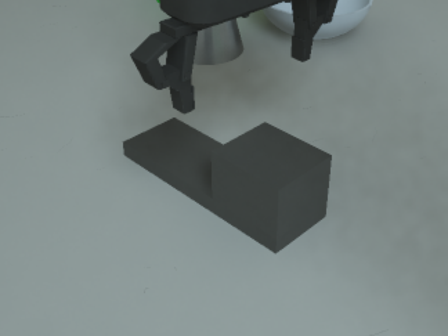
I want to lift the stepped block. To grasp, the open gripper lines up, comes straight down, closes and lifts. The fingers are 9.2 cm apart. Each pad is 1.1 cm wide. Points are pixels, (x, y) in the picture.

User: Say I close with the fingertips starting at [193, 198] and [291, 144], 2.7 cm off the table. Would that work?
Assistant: Yes.
